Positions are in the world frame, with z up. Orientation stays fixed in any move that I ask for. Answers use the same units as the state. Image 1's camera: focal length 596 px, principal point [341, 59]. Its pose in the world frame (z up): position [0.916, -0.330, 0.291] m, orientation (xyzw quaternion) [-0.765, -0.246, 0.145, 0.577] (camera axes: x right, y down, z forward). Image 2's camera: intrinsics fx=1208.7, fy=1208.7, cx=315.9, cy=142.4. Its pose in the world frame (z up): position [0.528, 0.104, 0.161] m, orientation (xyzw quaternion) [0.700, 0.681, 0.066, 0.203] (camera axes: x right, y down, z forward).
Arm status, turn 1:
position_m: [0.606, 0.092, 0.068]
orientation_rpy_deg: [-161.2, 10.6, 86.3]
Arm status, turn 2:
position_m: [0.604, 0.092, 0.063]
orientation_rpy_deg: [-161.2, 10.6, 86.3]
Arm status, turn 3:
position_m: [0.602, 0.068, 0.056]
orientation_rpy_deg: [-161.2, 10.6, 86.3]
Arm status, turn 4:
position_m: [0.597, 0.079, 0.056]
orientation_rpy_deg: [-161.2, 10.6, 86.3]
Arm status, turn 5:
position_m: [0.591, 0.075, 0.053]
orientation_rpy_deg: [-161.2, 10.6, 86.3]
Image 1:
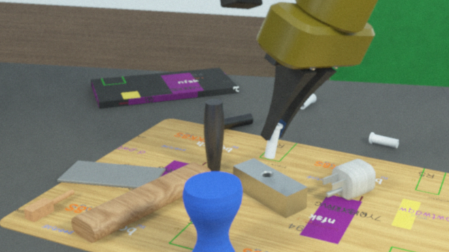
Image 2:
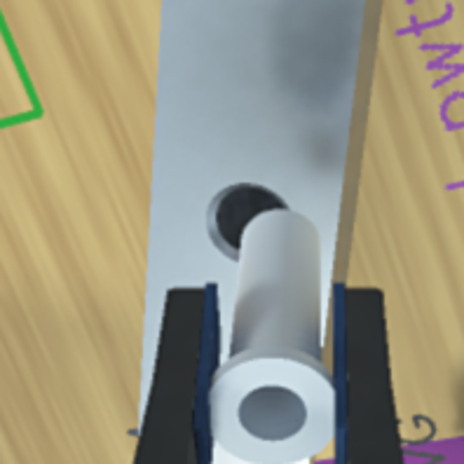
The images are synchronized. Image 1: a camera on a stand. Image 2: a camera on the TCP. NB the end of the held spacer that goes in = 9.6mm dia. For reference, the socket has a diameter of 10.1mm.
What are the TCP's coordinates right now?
[0.591, 0.075, 0.053]
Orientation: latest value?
[-161.2, 10.6, 86.3]
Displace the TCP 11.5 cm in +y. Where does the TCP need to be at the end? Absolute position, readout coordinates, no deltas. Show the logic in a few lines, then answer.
Now at [0.591, 0.075, 0.053]
Move by [0.000, 0.115, 0.000]
x: 0.591 + 0.000 = 0.591
y: 0.075 + 0.115 = 0.190
z: 0.053 + 0.000 = 0.053
=> [0.591, 0.190, 0.053]
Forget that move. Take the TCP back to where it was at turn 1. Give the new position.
[0.606, 0.092, 0.068]
